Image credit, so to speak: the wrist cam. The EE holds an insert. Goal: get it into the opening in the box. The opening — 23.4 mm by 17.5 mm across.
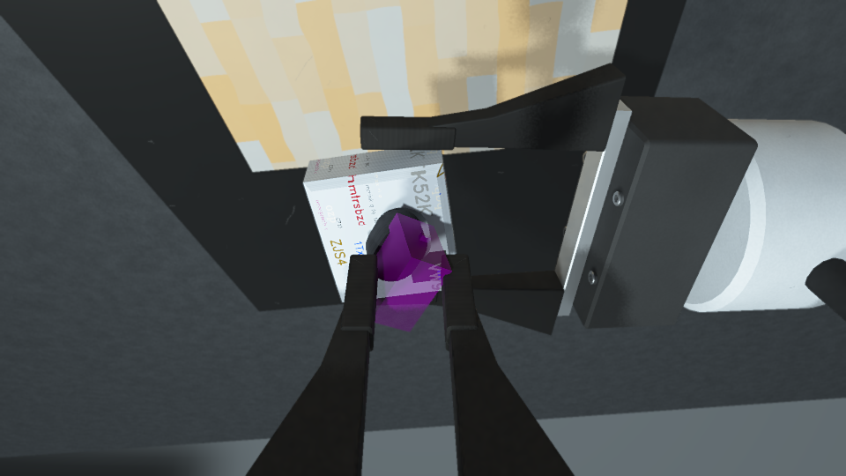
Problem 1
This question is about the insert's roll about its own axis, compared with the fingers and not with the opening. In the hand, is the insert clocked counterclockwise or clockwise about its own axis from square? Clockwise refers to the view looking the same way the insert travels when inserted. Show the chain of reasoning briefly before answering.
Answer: Across its leading end, its midline runs from [372, 228] to [411, 241]
Square in the fingers, that would run from [370, 237] to [414, 232]
So it's rolled about 29° clockwise
Answer: clockwise

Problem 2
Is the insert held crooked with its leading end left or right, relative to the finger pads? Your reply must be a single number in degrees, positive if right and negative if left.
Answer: -11

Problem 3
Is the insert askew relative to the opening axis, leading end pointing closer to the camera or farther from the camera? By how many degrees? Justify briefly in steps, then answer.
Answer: Leading end at [392, 235]
30 mm back along its center line: [410, 295]
If it were straight, that would be at [390, 299]
The difference has a component of 2.4 px closer to the camera
At about 2.6 px/mm, that's 2.4 / 2.6 = 0.9 mm
Its tail end leans asin(0.9 / 30) = 2° that way, so its leading end points farther from the camera
Answer: 2 degrees farther

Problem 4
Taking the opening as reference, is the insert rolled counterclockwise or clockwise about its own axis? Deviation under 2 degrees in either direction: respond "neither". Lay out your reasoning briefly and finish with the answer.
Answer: Across its leading end, its midline runs from [372, 228] to [411, 241]
Matched to the opening, that would run from [370, 240] to [414, 229]
So it's rolled about 39° clockwise
Answer: clockwise

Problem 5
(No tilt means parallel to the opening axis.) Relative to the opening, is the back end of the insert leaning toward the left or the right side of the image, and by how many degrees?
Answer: Toward the right side, 11 degrees

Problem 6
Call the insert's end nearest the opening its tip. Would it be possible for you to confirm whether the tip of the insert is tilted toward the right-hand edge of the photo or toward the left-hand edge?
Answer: It is tilted toward the left-hand edge.

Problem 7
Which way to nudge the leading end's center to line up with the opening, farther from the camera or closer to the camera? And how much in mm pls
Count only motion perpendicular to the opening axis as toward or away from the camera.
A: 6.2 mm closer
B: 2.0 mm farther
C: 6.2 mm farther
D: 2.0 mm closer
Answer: B

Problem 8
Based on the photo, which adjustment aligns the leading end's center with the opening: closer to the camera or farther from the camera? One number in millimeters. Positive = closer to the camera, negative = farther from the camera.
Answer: -2.0

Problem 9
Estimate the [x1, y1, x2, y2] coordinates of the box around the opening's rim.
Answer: [375, 207, 431, 263]

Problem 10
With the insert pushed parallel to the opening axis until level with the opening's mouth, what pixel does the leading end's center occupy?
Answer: [392, 231]
